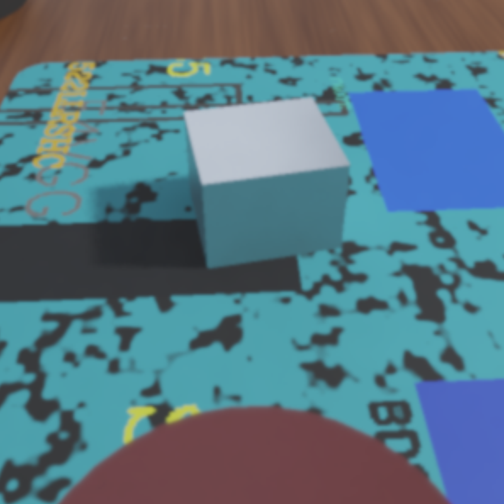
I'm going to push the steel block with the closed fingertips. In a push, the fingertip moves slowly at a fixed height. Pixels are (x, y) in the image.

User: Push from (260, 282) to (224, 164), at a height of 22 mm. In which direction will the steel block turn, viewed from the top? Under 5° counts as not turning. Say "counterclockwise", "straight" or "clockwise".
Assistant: clockwise
